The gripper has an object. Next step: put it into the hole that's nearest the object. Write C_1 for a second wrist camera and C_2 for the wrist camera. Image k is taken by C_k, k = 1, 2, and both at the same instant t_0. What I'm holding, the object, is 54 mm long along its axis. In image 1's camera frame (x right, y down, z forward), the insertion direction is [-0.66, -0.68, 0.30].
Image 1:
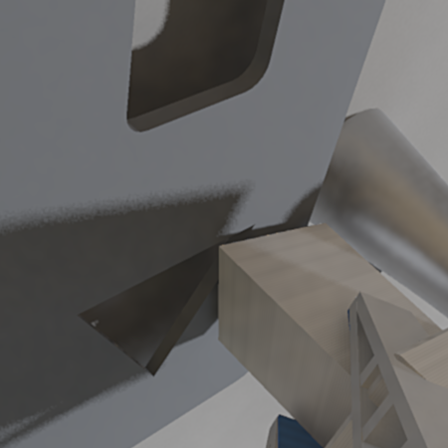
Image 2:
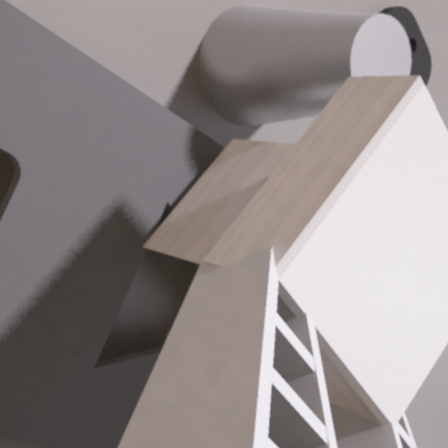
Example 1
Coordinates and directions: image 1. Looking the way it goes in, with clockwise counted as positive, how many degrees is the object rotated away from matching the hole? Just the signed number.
+18
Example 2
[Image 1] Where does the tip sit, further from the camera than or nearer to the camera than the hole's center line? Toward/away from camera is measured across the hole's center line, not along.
Further
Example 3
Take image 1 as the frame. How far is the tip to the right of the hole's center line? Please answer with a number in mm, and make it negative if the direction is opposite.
16.1
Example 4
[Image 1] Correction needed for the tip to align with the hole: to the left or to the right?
Left
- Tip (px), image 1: [251, 267]
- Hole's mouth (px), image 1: [165, 307]
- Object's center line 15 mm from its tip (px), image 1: [306, 321]
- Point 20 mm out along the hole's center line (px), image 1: [240, 386]
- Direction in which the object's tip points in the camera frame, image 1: [-0.66, -0.68, 0.30]
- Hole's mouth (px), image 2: [169, 301]
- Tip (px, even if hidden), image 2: [209, 219]
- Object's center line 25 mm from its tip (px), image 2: [287, 236]
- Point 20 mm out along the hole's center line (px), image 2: [227, 323]
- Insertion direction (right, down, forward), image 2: [-0.63, -0.17, 0.76]
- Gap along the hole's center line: 1.3 mm
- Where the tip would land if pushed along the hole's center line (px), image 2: [205, 218]
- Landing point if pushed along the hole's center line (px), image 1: [247, 263]
